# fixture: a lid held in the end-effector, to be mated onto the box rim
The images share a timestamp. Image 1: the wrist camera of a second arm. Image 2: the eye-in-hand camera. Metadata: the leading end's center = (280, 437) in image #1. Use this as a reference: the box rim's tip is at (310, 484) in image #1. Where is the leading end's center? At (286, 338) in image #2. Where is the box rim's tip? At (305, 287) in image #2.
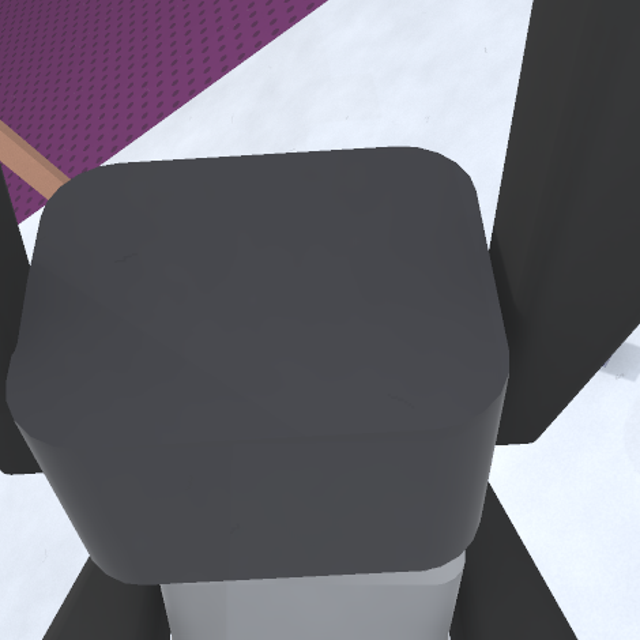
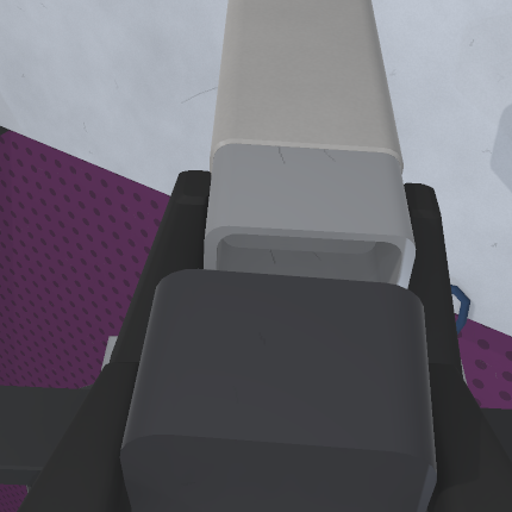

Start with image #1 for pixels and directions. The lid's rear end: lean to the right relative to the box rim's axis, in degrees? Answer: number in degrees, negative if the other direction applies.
-3.1
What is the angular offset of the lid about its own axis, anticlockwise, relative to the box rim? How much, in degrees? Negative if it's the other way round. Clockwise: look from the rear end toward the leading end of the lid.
+1.6
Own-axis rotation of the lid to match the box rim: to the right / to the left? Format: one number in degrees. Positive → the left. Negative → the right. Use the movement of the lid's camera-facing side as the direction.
+1.6
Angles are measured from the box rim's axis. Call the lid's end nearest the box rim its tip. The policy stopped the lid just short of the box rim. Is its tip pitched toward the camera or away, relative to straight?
Its tip is pitched away from the camera.
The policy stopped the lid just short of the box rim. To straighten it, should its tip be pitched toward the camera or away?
Its tip should be pitched toward the camera.
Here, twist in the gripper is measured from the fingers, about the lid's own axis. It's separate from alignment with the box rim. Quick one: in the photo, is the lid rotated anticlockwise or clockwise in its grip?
It's rotated clockwise in its grip.
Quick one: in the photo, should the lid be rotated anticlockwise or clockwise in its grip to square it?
It should be rotated anticlockwise in its grip.
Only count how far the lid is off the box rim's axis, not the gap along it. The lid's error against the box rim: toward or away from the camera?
Toward
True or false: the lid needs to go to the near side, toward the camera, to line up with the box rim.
False
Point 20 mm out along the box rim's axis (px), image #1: (310, 369)
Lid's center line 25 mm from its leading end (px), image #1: (258, 286)
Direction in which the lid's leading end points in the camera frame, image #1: [0.05, 0.64, 0.77]
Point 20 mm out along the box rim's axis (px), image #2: (308, 386)
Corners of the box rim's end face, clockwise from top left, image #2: (204, 224), (419, 236), (394, 343), (202, 333)
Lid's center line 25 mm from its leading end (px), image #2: (275, 494)
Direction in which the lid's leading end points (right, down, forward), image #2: [0.06, -0.70, 0.71]
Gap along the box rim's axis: 10.2 mm
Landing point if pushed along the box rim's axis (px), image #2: (286, 291)
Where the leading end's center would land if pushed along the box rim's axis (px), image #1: (282, 492)
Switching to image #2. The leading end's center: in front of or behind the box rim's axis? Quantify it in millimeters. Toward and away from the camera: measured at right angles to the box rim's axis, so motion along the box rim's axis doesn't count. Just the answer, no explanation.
Behind, 0.7 mm
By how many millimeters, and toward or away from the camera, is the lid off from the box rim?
0.7 mm away from the camera.
